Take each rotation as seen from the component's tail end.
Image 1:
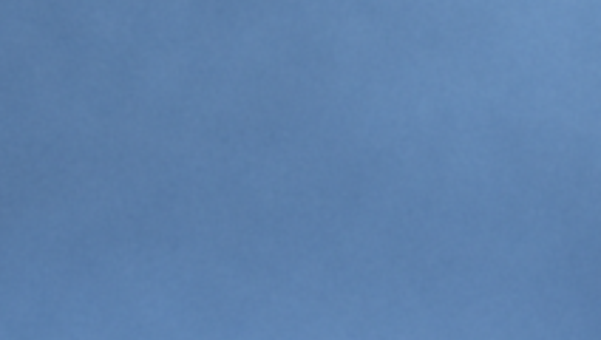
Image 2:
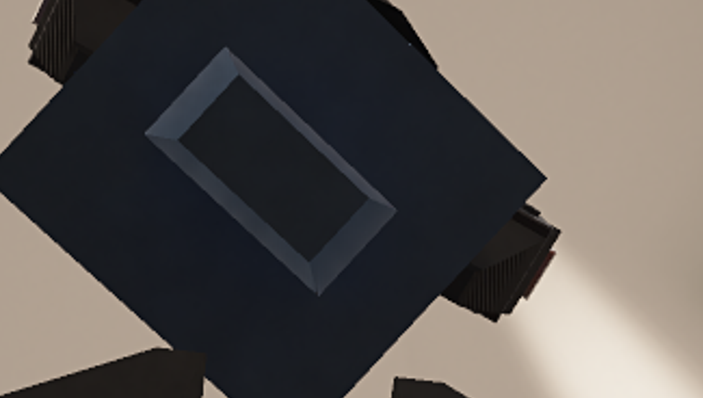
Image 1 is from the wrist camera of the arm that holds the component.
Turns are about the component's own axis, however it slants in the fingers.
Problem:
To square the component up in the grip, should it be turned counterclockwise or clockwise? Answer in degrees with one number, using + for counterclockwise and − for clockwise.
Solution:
-14
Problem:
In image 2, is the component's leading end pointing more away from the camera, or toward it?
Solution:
toward
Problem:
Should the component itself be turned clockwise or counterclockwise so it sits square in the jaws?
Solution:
clockwise
